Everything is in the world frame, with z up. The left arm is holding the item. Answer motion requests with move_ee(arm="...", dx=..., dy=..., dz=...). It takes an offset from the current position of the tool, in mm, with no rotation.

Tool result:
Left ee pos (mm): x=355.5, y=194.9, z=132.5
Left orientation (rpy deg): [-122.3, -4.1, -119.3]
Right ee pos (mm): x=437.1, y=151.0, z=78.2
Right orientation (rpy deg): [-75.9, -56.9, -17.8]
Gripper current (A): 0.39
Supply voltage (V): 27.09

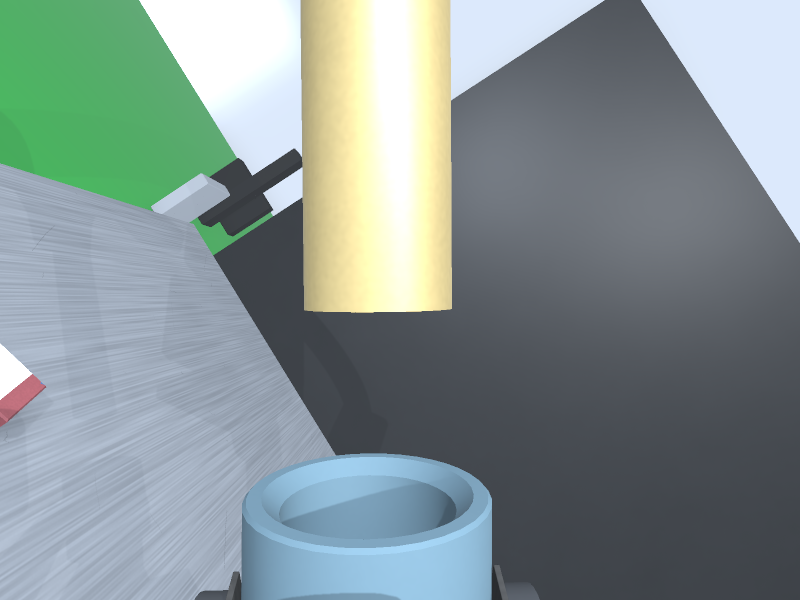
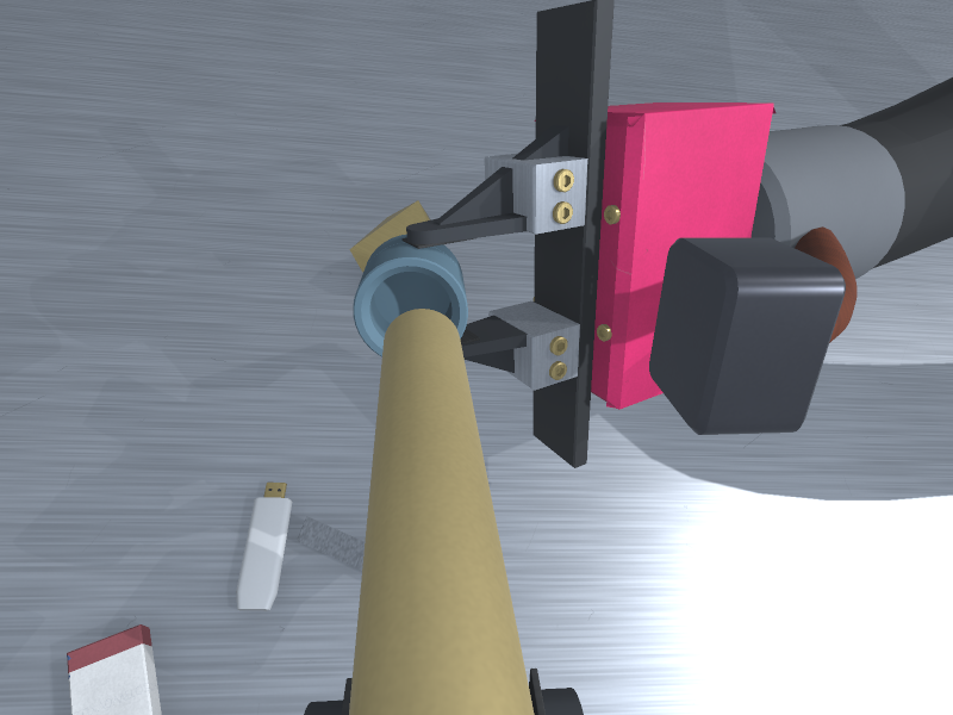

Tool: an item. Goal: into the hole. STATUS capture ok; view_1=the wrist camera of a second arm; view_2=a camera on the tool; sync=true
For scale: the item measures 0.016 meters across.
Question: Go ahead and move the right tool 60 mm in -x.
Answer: move_ee(arm="right", dx=-60.0, dy=0.0, dz=0.0)

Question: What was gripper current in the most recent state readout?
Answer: 0.39 A
